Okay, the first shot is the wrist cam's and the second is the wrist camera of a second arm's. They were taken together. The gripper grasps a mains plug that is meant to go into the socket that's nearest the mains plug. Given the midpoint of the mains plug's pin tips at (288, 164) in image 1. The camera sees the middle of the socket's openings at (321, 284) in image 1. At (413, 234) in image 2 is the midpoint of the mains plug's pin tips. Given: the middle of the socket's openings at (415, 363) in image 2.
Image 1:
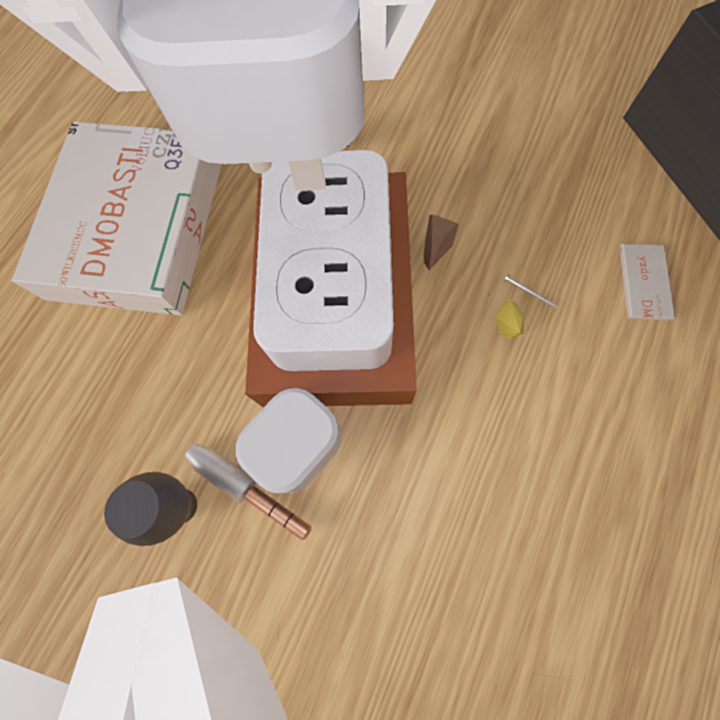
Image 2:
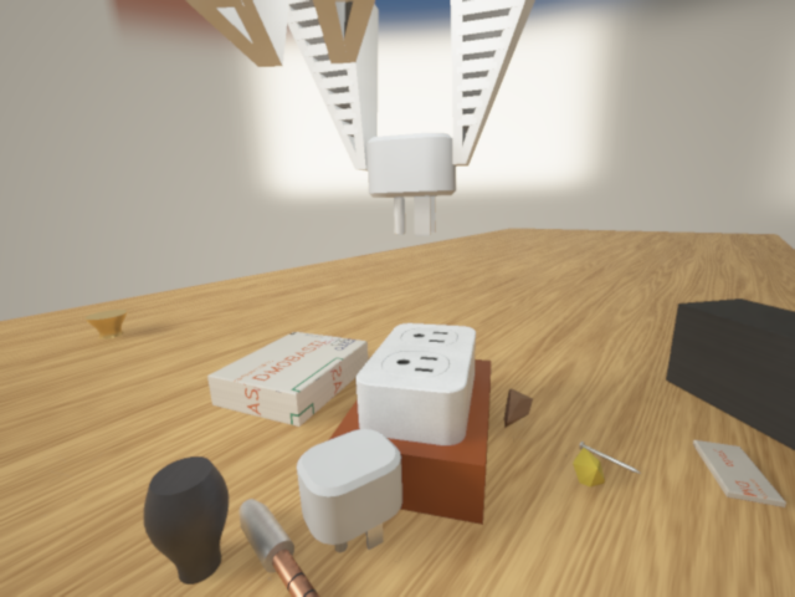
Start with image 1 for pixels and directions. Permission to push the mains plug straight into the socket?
Yes. It's lined up and straight, so guide it straight in.
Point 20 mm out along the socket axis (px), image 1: (312, 255)
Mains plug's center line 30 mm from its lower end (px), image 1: (250, 28)
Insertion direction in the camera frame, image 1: [0.04, 0.28, 0.96]
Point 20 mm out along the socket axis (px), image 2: (414, 321)
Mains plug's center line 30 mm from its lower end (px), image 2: (412, 158)
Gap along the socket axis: 59.1 mm
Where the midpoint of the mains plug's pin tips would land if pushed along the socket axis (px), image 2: (416, 363)
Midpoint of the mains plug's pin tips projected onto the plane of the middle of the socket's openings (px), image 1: (322, 284)

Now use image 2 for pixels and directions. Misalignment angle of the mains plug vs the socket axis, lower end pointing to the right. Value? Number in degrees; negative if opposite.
0.0

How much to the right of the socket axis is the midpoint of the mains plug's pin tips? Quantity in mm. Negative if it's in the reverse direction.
0.3
